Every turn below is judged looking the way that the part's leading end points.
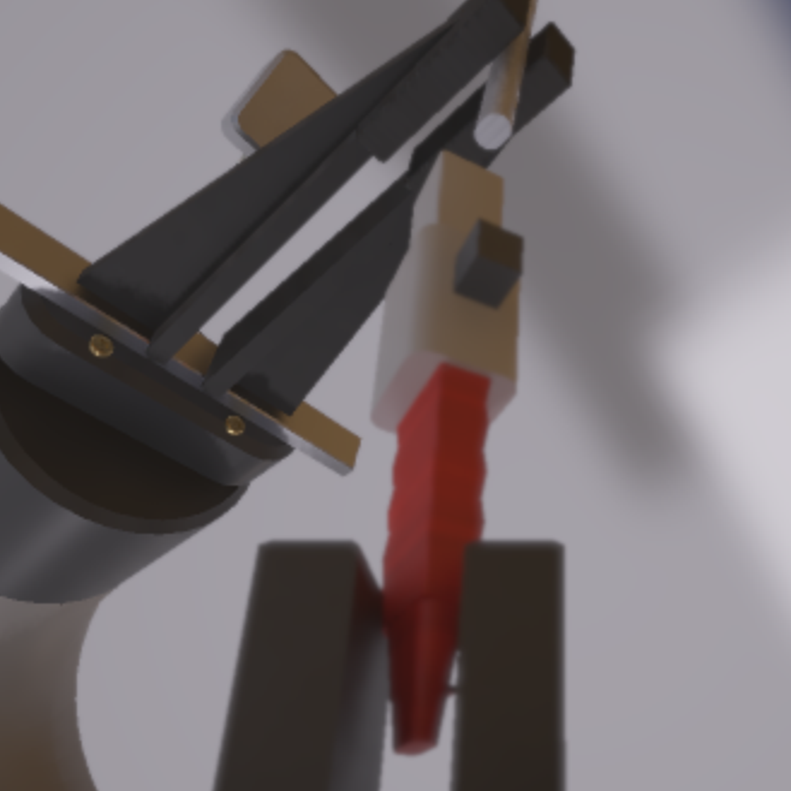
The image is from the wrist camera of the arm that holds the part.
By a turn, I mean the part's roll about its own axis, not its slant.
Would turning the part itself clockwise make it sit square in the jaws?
no
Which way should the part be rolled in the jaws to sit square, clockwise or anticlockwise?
anticlockwise
